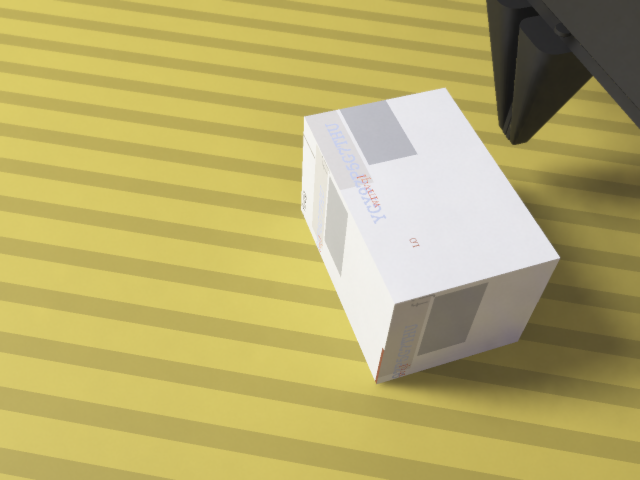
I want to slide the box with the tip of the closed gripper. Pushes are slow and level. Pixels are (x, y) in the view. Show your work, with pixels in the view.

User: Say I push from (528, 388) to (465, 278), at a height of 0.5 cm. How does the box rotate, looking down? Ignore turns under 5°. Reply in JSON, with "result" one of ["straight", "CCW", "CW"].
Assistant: Center of mass: (412, 230)
Looking along the push, its line passes 1.7 cm right of the center of mass.
Pushing on the right turns it counterclockwise.
Answer: {"result": "CCW"}
